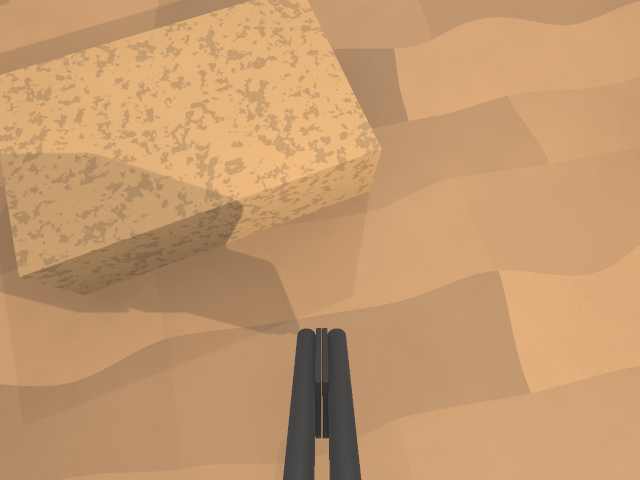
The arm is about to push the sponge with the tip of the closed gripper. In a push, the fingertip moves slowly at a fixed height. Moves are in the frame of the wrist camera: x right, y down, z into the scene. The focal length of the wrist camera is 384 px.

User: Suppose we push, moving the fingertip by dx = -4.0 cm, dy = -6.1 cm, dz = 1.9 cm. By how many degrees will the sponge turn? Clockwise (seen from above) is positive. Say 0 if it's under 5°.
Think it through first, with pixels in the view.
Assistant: The push goes from [321, 353] to [193, 143].
In the view, it goes mostly up.
The center of mass is at [193, 139]. Projected to the push's height, it's at [190, 134].
The push's line passes through the center of mass.
Pushing up, through the center of mass, slides it with almost no turn.
Answer: 0

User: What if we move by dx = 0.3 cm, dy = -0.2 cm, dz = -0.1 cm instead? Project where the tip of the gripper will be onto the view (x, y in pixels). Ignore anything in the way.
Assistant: [333, 345]

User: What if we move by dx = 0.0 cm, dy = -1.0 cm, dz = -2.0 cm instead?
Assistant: [322, 336]
